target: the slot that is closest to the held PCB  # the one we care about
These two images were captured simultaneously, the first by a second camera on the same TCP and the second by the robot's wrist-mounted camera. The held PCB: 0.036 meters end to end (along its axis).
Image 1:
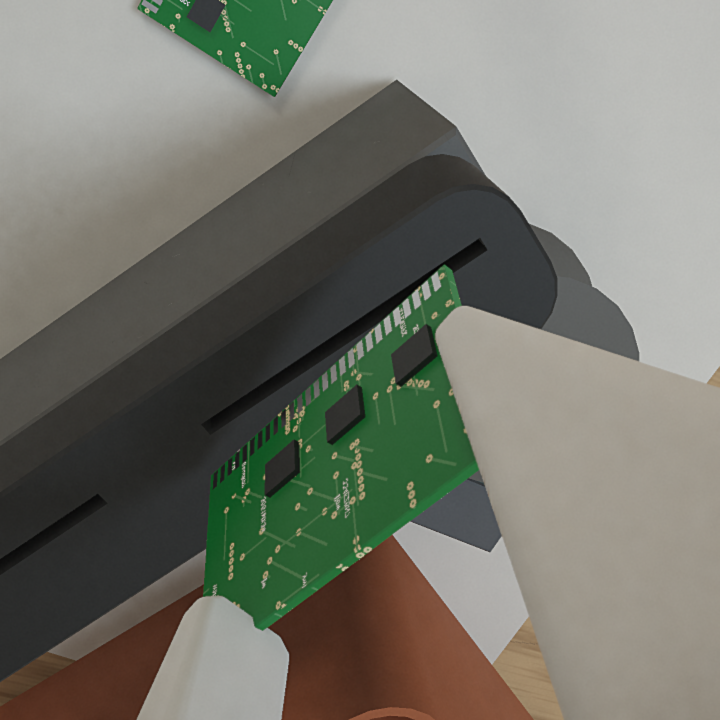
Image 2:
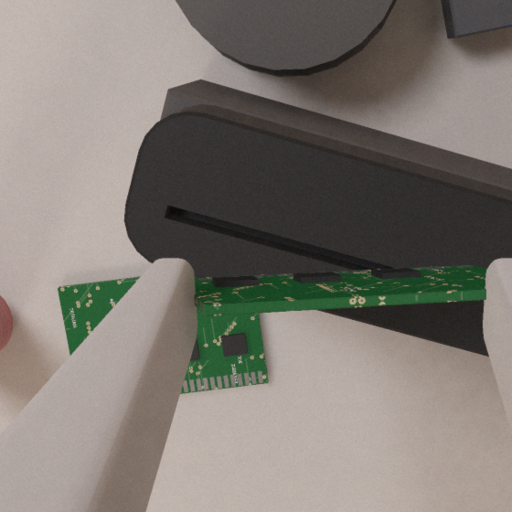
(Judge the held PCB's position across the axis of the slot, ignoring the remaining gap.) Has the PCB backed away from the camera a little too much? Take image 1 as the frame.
Yes
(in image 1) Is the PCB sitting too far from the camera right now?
Yes
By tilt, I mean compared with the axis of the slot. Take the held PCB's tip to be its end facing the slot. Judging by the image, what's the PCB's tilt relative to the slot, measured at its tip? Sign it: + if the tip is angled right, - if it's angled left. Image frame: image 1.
7°
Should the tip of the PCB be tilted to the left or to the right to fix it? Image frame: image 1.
The tip should be tilted to the left.
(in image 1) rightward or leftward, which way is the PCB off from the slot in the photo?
leftward
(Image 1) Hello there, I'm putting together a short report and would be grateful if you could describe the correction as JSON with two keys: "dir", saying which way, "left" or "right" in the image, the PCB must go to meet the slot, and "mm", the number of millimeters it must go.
{"dir": "right", "mm": 4.9}
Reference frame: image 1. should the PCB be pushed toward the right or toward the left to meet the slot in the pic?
toward the right
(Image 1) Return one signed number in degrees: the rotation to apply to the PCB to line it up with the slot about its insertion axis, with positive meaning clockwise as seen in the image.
16
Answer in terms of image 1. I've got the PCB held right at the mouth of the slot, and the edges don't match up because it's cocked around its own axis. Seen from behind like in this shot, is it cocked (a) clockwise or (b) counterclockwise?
b
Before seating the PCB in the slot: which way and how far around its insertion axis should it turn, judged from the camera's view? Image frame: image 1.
clockwise 16°
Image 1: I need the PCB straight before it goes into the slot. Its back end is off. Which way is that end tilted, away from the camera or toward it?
Away from the camera.
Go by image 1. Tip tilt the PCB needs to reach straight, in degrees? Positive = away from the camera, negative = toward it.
+14°
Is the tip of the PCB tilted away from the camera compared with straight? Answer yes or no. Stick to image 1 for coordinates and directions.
no
